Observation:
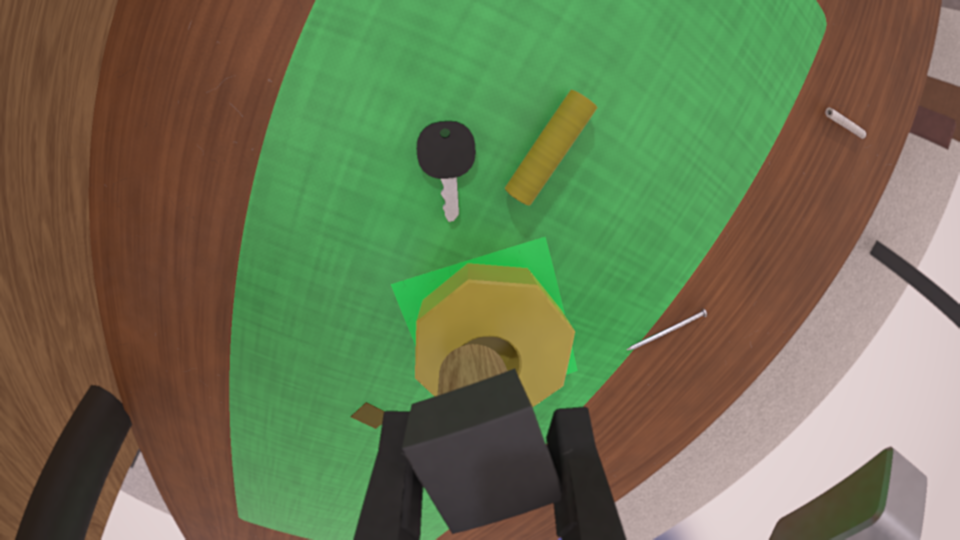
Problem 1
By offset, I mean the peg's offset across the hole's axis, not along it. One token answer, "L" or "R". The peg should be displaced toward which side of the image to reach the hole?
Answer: R
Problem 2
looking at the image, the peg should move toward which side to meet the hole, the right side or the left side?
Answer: the right side
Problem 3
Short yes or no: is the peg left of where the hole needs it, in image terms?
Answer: Yes
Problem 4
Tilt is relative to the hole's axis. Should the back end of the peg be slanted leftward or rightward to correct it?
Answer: It should be slanted leftward.
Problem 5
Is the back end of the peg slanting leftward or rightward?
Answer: It slants rightward.
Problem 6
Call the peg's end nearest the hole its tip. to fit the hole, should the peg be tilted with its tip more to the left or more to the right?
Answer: right
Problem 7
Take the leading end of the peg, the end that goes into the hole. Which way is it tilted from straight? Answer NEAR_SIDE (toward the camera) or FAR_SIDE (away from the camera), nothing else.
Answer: FAR_SIDE
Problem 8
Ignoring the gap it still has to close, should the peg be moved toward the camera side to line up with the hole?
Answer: No
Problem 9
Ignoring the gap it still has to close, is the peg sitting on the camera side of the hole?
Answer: Yes
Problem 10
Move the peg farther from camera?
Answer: Yes
